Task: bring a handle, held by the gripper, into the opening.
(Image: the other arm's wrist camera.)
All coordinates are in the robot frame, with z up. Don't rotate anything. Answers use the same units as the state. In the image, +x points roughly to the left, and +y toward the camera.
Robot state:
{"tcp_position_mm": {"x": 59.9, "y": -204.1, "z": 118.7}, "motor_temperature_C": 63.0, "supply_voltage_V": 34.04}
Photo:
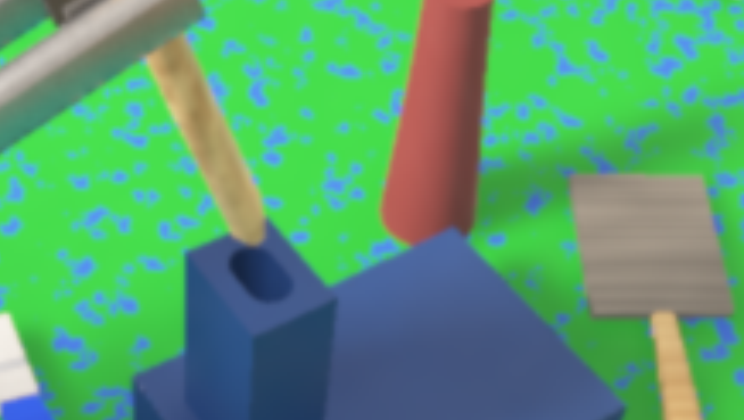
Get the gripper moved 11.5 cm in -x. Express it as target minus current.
{"x": -115.0, "y": 0.0, "z": 0.0}
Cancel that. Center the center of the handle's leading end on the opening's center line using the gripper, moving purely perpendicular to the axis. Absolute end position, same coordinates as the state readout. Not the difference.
{"x": 58.4, "y": -202.8, "z": 118.7}
